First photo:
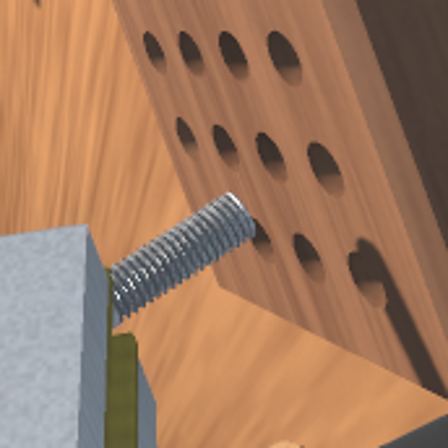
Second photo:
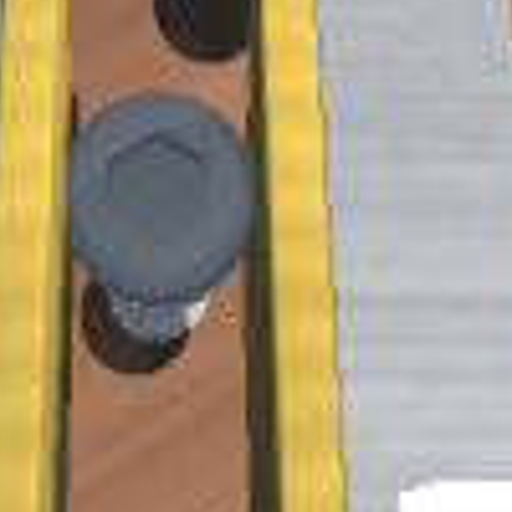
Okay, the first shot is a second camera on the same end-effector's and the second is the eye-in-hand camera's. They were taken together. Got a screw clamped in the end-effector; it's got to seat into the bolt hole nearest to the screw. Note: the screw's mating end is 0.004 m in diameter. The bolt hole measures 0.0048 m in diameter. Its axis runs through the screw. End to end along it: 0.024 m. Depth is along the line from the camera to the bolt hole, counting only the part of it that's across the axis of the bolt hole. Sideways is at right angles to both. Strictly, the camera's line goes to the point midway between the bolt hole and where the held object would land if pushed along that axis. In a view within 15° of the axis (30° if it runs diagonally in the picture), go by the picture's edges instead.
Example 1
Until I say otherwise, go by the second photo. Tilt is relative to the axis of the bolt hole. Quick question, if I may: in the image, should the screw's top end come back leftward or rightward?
It should come back 7° rightward.
